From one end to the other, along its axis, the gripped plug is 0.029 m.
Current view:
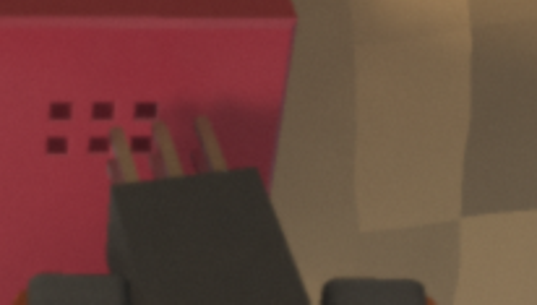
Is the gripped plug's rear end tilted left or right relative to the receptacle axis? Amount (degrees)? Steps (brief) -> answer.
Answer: Leading end at [156, 142]
10 mm back along its center line: [189, 238]
If it were straight, that would be at [176, 229]
The difference has a component of 11.3 px right
At about 13.26 px/mm, that's 11.3 / 13.26 = 0.9 mm
Its rear end leans asin(0.9 / 10) = 5° that way, so its leading end points left
Final answer: 5° right
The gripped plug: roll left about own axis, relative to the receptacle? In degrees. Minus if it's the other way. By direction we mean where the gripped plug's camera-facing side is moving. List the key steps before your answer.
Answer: Across its leading end, its midline runs from [107, 148] to [205, 136]
Matched to the receptacle, that would run from [107, 146] to [204, 138]
So it's rolled about 3° left
Final answer: +3
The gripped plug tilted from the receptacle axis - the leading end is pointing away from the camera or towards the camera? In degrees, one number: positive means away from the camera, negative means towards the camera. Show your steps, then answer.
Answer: If it were straight, the gripped plug would be seen about 41° from end-on
It's seen about 48° from end-on
Its rear end leans 48 - 41 = 7° away from the camera, so its leading end points towards the camera
Final answer: -7
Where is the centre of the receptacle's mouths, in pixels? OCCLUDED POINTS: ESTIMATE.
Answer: [102, 129]
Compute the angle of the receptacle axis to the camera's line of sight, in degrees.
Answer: 40
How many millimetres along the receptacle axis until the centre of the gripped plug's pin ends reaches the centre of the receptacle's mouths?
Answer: 3.5 mm
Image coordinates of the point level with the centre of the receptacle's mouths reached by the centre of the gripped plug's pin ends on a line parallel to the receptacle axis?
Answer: [150, 114]
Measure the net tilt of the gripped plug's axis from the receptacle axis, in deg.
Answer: 8
